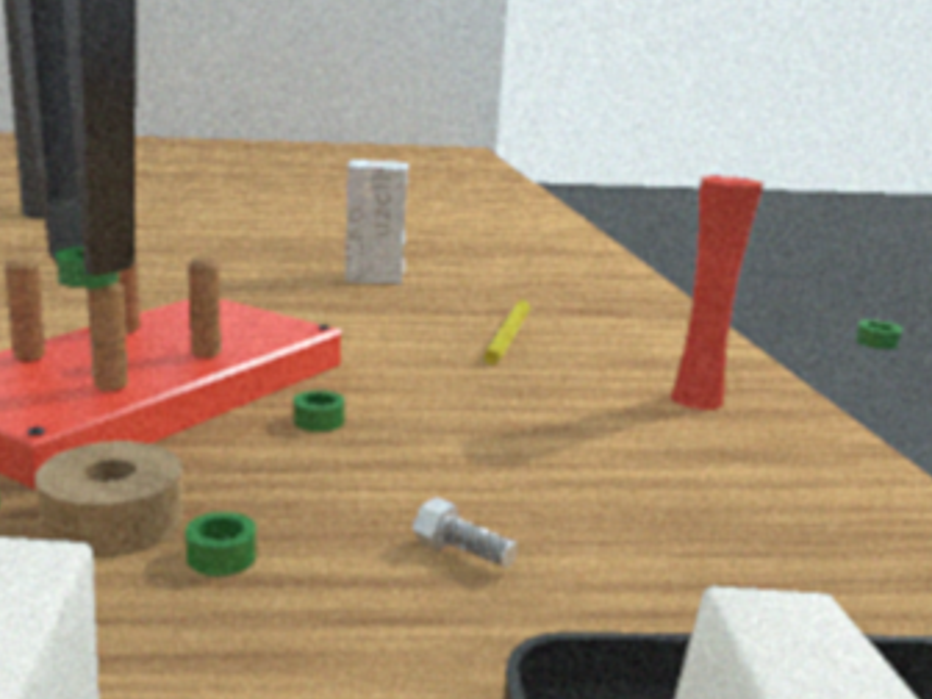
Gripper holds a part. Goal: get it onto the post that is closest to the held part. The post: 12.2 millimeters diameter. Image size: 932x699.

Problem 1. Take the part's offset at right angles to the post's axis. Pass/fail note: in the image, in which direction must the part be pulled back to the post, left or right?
Right
